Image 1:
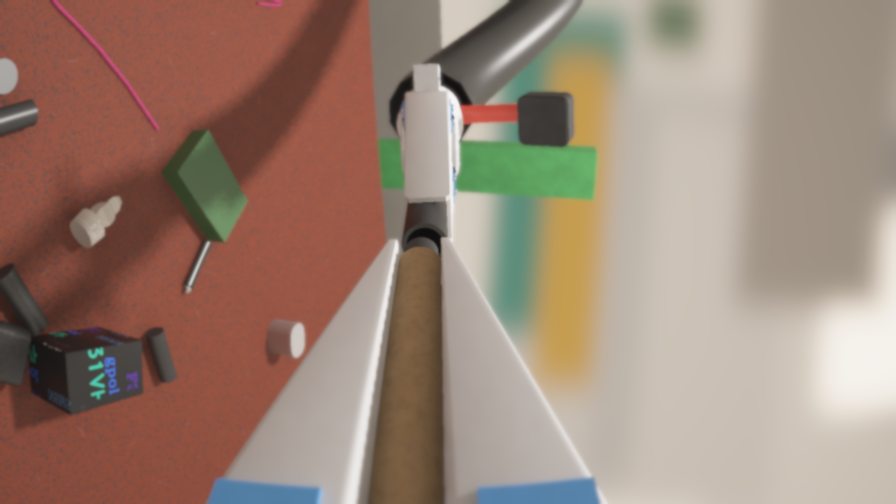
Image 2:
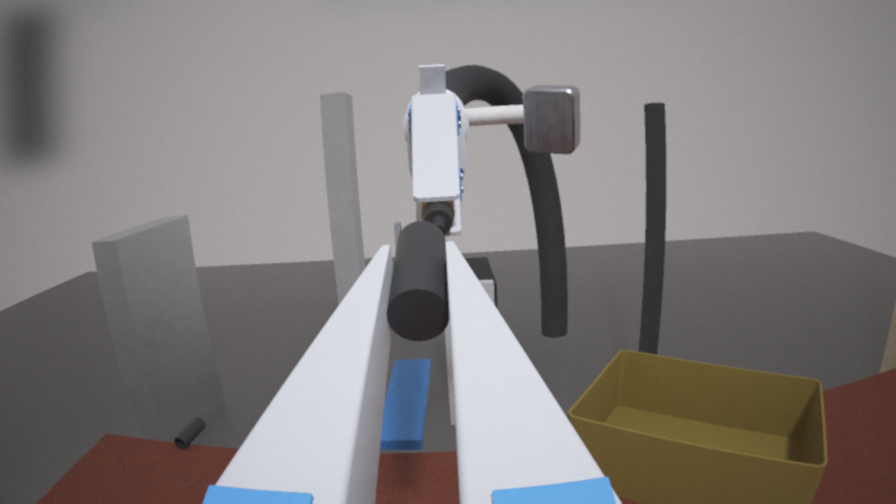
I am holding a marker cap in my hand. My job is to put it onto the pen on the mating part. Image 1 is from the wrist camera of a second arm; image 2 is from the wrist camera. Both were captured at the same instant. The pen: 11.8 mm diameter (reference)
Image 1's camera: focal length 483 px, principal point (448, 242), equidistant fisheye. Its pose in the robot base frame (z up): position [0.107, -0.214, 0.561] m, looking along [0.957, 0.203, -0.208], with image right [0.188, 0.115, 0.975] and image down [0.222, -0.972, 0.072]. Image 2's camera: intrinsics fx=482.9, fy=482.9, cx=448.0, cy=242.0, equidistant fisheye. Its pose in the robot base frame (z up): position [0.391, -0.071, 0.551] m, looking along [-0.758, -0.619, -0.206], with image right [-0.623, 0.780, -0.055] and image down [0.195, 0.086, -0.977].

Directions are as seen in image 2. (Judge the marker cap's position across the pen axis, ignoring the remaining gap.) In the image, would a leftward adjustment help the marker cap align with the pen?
No
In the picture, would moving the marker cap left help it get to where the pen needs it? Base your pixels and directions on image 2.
No
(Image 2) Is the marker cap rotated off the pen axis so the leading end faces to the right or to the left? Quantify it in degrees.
0°
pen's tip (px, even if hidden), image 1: (421, 244)
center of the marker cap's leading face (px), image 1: (424, 244)
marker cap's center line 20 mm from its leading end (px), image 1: (426, 221)
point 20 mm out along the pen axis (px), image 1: (423, 219)
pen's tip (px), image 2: (438, 229)
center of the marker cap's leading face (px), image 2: (421, 242)
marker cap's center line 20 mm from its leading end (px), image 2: (420, 270)
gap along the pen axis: 11.6 mm
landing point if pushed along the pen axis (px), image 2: (422, 229)
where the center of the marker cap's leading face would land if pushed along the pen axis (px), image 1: (424, 260)
